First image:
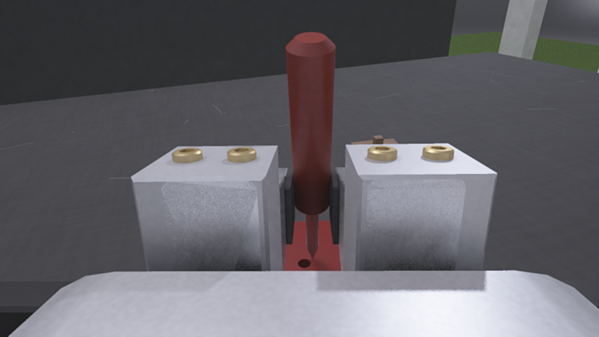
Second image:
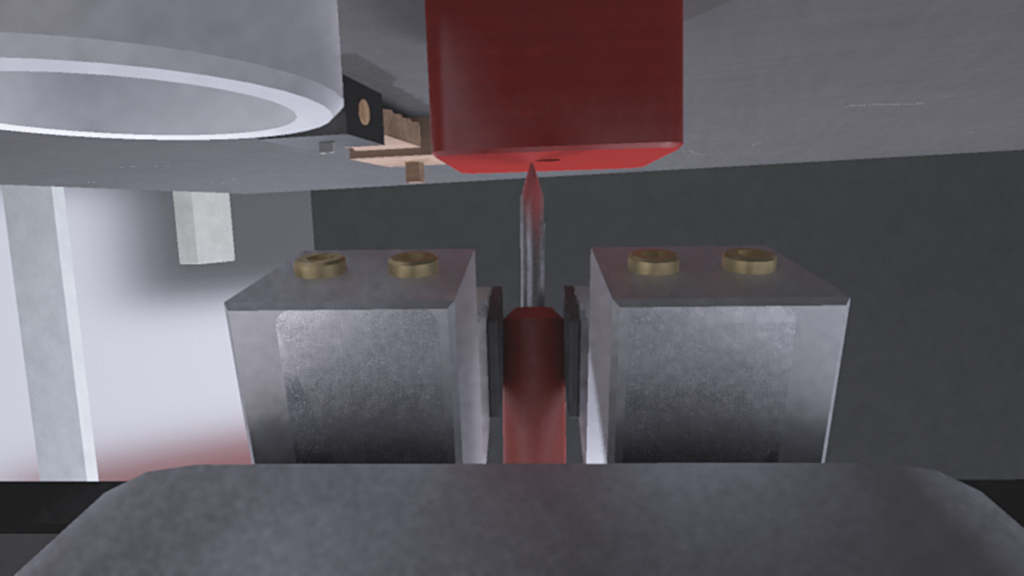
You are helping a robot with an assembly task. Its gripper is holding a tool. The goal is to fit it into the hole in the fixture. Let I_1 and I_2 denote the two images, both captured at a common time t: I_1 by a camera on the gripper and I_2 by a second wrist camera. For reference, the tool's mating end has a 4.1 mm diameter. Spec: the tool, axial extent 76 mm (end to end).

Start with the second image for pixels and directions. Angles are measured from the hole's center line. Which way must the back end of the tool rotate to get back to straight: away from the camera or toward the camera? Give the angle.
Away from the camera, 12°
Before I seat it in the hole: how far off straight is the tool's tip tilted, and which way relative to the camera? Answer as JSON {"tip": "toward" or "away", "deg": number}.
{"tip": "away", "deg": 12}
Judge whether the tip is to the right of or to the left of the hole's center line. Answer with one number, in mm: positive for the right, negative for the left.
-2.9
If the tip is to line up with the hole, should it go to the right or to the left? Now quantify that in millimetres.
right, 2.9 mm
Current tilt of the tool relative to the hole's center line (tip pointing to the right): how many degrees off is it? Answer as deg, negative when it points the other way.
1
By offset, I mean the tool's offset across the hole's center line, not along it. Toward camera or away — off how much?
2.5 mm away from the camera.
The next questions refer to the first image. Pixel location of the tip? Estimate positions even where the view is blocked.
[312, 257]
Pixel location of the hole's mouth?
[304, 263]
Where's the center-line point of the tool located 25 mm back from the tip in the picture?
[312, 207]
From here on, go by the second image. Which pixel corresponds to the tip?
[531, 163]
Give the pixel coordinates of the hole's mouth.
[548, 160]
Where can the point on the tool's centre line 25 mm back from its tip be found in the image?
[533, 305]
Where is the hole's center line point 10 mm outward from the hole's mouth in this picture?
[550, 219]
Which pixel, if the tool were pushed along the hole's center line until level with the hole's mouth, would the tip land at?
[531, 162]
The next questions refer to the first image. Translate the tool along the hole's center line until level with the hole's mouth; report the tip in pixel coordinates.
[312, 258]
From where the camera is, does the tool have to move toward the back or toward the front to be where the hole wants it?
front
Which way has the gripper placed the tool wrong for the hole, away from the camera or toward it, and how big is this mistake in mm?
Away from the camera, 2.4 mm.
